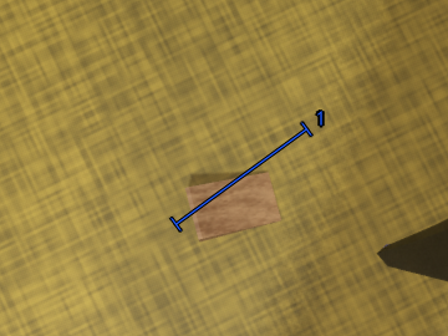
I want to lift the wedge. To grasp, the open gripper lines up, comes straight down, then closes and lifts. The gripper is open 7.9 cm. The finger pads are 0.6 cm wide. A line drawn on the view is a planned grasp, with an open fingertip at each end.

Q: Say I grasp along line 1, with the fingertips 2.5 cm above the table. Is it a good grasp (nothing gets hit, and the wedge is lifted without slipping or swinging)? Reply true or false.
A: false
